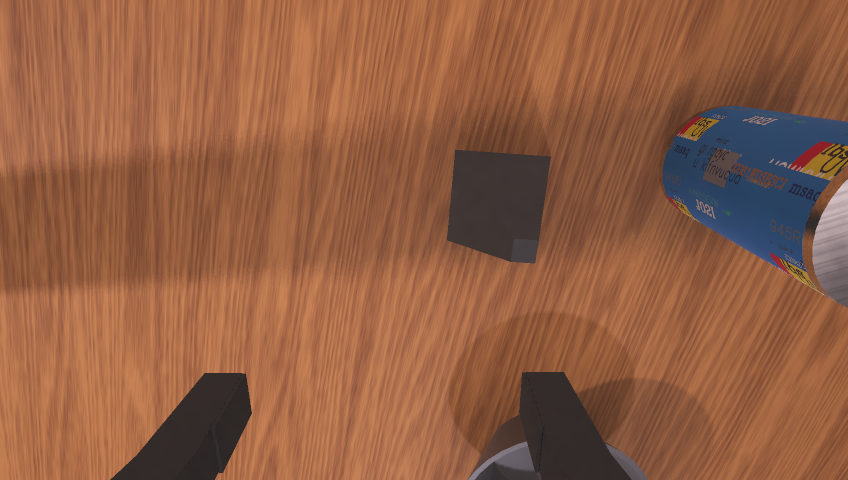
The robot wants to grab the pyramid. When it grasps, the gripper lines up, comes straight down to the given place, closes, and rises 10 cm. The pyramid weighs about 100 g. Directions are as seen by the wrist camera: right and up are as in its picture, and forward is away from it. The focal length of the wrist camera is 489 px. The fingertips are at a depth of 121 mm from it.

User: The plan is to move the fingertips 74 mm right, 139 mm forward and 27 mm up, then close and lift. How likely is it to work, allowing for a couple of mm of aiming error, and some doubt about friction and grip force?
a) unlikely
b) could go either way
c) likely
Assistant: a

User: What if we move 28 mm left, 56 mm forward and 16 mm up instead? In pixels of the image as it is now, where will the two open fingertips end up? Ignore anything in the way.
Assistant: (228, 300) and (413, 299)

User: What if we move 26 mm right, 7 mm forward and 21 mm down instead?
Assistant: (359, 465) and (615, 464)
